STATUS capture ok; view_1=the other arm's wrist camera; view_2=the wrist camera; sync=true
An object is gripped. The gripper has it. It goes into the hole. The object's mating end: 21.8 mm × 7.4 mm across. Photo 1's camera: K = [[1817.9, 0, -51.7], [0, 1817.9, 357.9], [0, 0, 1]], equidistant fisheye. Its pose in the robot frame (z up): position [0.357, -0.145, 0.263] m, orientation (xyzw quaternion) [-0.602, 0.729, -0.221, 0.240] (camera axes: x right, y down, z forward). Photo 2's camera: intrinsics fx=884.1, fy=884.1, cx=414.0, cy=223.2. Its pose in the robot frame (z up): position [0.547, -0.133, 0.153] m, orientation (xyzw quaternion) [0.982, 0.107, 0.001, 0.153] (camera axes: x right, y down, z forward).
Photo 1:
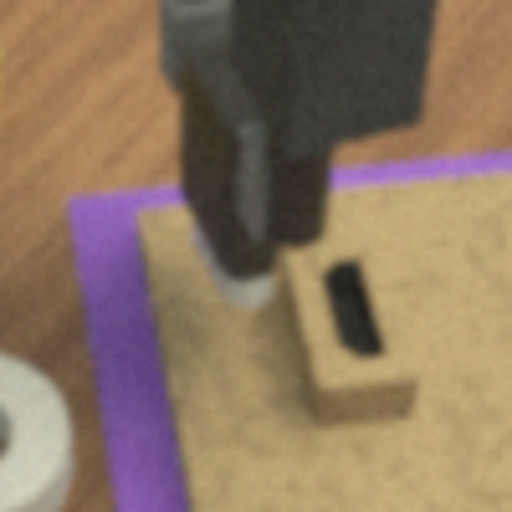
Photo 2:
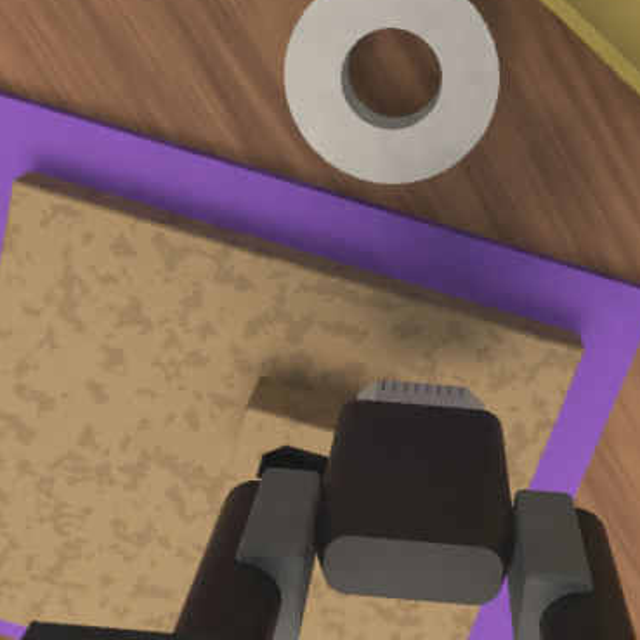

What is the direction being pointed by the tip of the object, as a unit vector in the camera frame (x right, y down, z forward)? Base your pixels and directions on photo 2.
[0.03, -0.30, 0.95]
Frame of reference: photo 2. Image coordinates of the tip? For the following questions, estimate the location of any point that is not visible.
[420, 401]
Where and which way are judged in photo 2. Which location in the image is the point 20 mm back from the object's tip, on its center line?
[417, 466]
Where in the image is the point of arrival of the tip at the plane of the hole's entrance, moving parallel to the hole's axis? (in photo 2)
[420, 398]
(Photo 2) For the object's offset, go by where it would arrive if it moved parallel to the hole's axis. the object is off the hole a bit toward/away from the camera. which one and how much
toward, 18.1 mm
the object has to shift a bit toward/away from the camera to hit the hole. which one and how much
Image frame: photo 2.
away, 18.1 mm
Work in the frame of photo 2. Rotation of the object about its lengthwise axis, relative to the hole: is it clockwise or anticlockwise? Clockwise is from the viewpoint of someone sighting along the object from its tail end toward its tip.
Anticlockwise
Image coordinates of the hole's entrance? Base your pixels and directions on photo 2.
[322, 475]
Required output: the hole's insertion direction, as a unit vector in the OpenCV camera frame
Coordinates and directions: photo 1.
[0.08, 0.61, 0.79]
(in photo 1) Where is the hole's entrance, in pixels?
[351, 308]
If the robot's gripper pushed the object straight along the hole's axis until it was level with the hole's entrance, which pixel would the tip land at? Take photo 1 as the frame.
[226, 267]
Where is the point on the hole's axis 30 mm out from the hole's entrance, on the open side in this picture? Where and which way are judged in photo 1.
[367, 191]
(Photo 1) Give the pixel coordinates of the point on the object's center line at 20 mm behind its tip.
[230, 186]
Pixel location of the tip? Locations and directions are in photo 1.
[226, 263]
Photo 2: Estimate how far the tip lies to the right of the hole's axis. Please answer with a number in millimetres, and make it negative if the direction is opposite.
15.3
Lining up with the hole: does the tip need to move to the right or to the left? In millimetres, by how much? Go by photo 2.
15.3 mm left
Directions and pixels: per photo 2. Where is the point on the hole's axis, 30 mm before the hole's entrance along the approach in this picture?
[295, 592]
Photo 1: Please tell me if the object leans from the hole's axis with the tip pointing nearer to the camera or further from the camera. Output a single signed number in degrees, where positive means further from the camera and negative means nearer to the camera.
0
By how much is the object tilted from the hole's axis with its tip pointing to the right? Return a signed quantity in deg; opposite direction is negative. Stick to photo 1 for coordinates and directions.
0
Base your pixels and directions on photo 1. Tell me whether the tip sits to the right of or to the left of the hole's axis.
Left
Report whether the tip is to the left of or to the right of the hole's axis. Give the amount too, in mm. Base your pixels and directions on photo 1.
22.8 mm left
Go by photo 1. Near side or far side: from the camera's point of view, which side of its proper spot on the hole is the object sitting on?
Far side
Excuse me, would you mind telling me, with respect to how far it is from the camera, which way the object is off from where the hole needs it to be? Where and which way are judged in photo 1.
Too far from the camera
